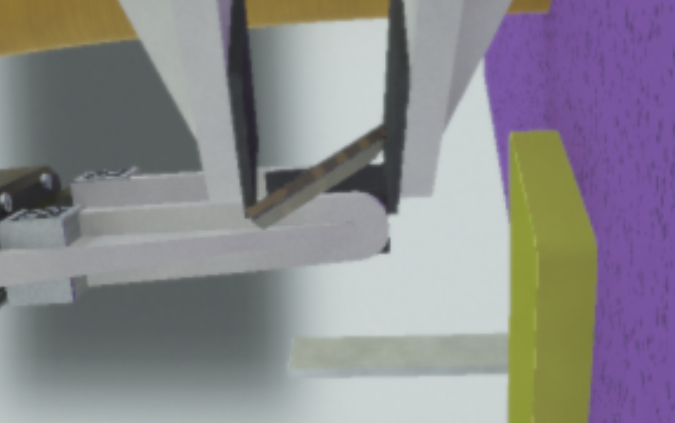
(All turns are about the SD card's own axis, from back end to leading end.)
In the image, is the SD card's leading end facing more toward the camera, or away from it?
Away

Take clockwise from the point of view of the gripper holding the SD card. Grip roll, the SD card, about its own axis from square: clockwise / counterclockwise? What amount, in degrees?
Counterclockwise, 31.4°

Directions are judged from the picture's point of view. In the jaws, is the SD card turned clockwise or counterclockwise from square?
Counterclockwise
